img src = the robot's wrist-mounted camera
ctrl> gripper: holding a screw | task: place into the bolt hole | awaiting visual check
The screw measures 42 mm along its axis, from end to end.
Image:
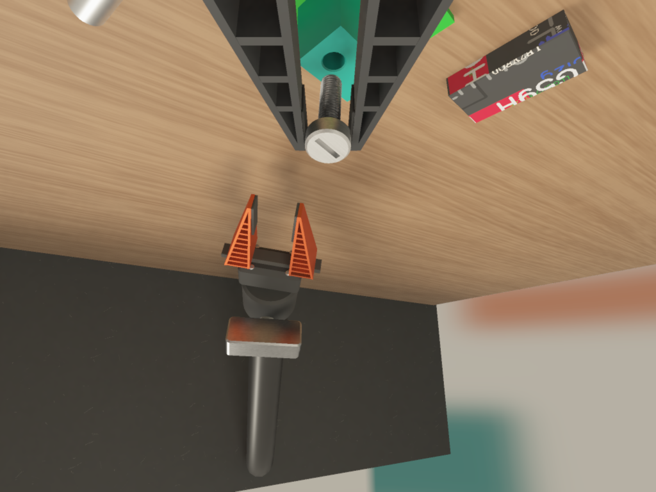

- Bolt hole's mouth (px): (333, 62)
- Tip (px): (331, 83)
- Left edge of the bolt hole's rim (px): (322, 62)
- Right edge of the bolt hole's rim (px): (345, 62)
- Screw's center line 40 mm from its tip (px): (327, 144)
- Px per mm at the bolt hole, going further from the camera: 1.7
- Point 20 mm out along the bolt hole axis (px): (334, 96)
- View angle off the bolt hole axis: 45°
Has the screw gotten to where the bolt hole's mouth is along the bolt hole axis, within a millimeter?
No
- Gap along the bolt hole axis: 11 mm
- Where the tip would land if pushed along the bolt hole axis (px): (331, 64)
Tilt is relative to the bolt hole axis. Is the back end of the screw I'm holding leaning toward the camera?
Yes.
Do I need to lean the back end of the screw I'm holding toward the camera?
No.
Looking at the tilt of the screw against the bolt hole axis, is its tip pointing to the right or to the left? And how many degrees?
Right, 2°
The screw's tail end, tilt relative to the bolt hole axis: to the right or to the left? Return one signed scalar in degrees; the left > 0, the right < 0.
+2
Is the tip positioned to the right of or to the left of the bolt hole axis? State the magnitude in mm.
Left, 1 mm
